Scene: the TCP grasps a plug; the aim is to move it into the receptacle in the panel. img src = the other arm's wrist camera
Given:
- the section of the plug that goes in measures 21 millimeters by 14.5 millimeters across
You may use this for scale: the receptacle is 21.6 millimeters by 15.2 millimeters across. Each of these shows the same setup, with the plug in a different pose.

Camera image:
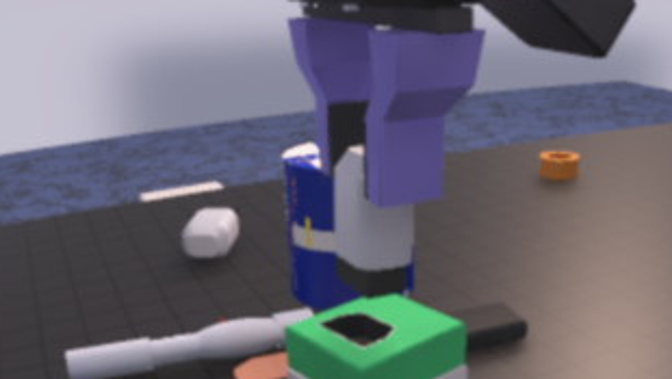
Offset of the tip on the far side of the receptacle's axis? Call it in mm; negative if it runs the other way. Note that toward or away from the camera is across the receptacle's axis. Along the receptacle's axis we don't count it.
3.5
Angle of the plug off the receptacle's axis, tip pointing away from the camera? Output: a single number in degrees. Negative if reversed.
-2
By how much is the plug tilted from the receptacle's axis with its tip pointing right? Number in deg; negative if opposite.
-2

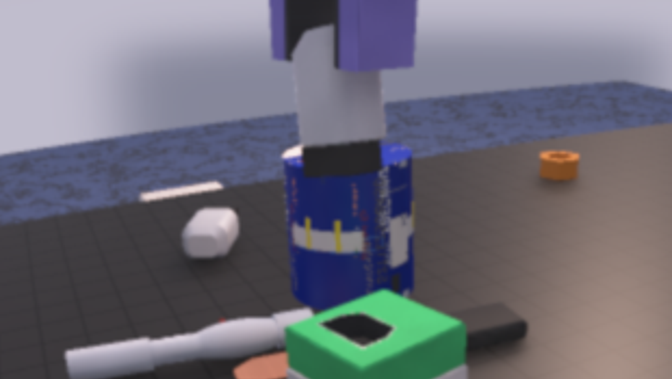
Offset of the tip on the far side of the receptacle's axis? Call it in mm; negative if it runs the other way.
-1.4
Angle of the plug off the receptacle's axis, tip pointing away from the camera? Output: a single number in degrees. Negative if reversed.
-11
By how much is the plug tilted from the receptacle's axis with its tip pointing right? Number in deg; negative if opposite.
4

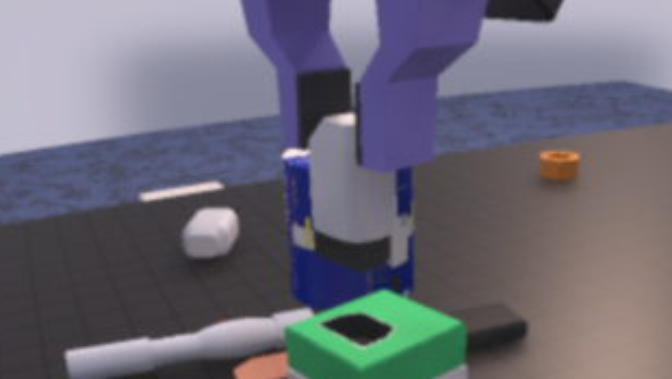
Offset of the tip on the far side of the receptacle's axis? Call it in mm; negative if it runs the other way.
0.0
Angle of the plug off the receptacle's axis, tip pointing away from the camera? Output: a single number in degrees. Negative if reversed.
0
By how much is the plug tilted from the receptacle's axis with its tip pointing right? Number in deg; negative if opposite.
0

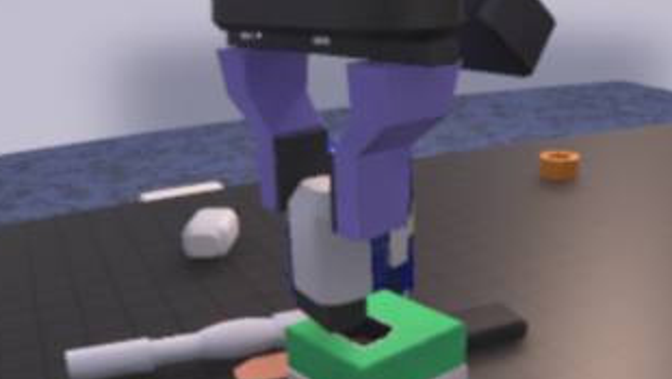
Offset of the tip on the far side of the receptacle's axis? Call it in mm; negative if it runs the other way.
-0.6
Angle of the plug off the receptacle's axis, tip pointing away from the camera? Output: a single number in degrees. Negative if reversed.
0
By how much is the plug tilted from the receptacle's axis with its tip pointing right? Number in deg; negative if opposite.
0

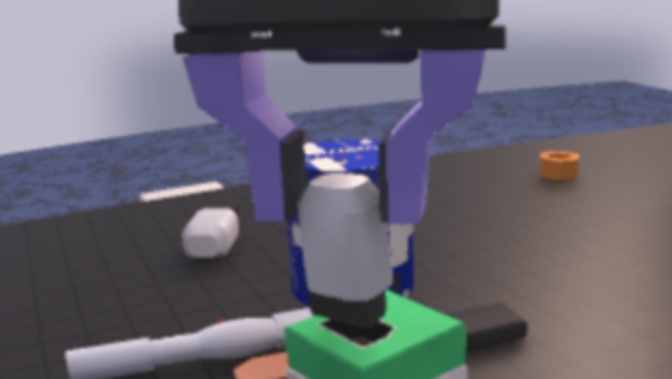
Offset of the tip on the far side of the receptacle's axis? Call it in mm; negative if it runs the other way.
-1.3
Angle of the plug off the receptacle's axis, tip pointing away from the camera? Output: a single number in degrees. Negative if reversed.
2
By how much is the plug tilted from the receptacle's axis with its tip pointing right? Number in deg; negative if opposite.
4

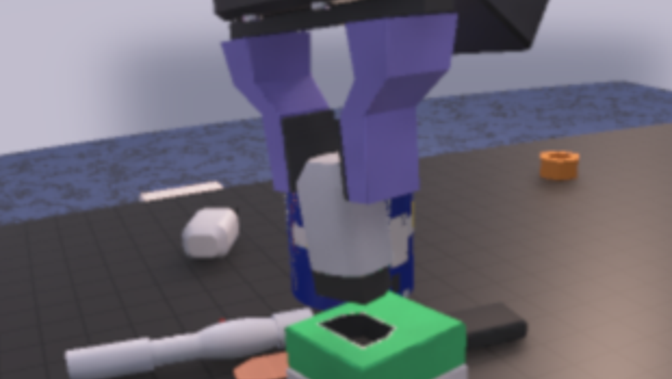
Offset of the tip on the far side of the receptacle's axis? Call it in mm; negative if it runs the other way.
0.1
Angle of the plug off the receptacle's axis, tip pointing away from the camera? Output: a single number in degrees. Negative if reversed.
-3
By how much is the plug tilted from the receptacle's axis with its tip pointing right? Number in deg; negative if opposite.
7

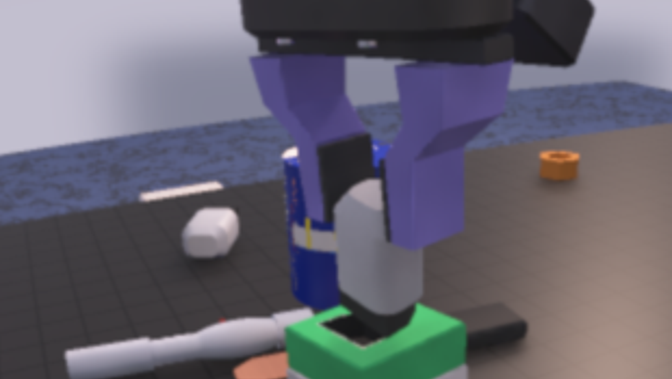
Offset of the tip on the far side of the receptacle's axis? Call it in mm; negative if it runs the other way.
-1.6
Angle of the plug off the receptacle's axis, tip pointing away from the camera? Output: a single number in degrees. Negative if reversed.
15
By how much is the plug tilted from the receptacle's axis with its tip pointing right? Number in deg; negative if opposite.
0

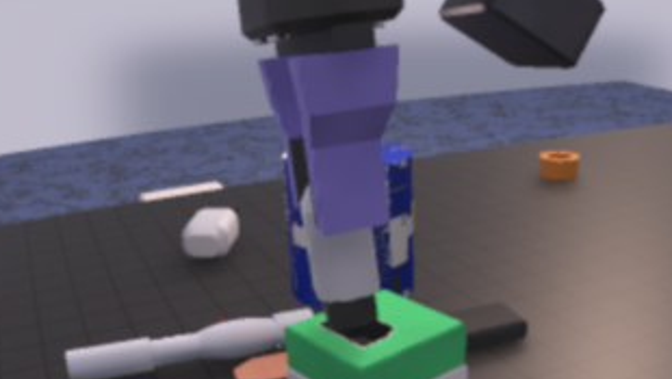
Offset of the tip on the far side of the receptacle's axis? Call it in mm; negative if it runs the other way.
-1.4
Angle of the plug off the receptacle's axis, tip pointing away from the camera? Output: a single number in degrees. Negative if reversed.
-5
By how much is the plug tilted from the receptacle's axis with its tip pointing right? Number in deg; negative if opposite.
6
